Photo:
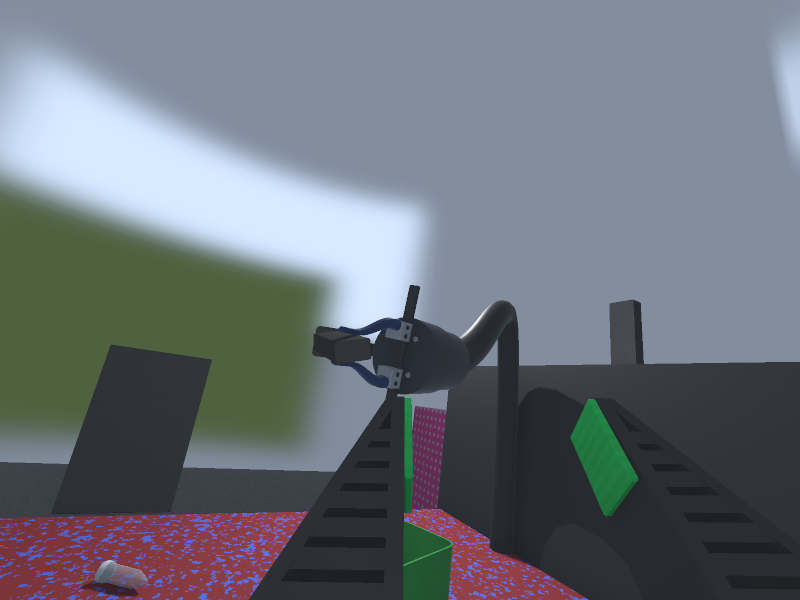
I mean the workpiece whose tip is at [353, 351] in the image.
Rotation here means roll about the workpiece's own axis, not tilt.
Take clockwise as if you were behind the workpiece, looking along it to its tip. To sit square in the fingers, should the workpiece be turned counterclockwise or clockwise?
counterclockwise
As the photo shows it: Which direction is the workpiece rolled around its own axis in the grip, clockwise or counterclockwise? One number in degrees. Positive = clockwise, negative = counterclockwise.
-18
